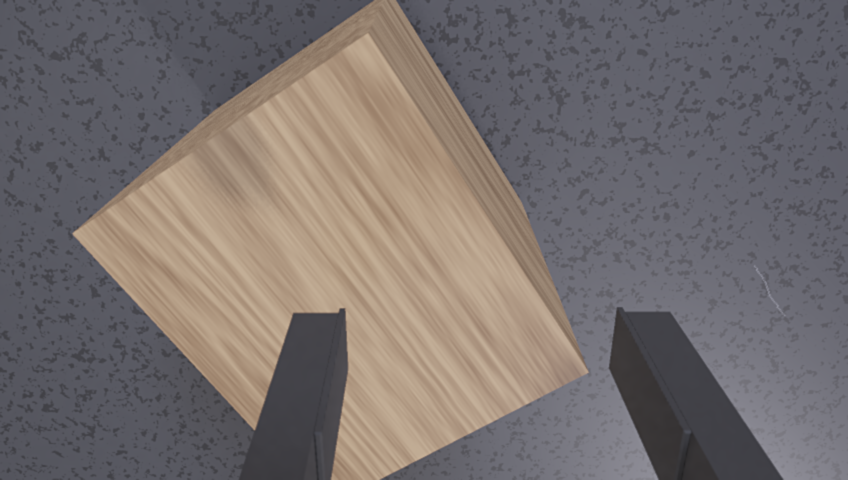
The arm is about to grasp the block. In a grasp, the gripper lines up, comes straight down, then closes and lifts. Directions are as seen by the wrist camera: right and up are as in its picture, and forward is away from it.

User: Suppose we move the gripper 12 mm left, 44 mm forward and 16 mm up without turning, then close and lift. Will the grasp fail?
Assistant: Yes.

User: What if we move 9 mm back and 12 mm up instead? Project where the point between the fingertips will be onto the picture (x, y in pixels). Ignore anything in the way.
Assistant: [484, 264]

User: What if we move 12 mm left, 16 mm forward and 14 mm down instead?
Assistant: [408, 401]

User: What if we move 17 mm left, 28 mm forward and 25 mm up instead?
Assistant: [382, 190]

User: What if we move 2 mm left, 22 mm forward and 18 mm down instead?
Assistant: [461, 417]

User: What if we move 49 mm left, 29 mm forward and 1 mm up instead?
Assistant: [225, 313]

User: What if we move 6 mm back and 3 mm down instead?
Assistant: [483, 363]

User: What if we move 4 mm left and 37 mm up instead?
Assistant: [456, 102]
